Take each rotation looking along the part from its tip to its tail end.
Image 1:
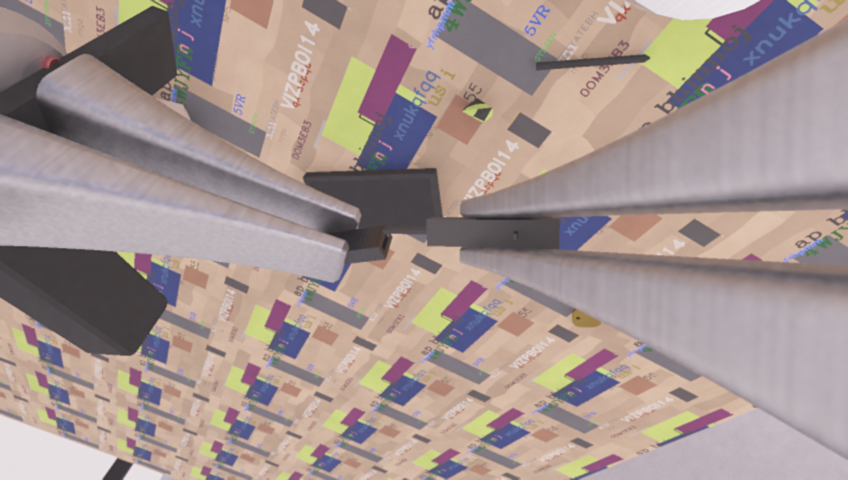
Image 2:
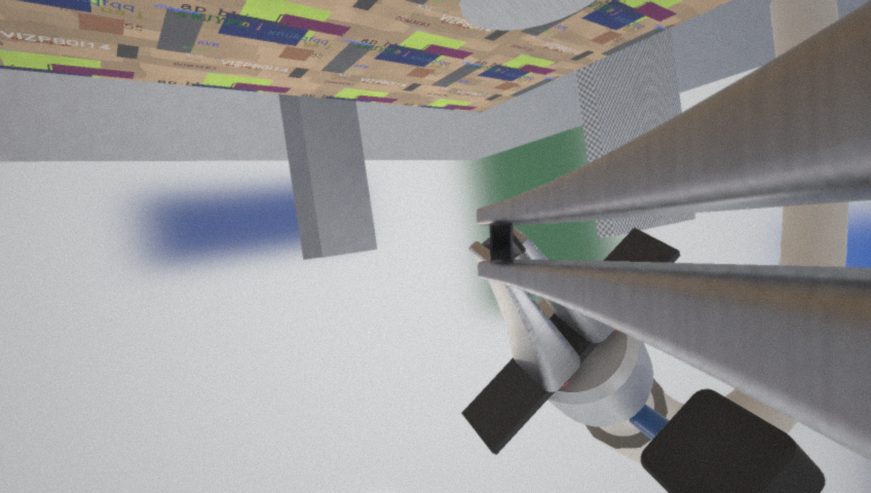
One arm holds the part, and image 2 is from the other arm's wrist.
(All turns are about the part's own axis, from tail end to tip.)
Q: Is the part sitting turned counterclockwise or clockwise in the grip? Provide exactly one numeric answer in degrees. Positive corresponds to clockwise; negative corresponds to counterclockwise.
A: 7
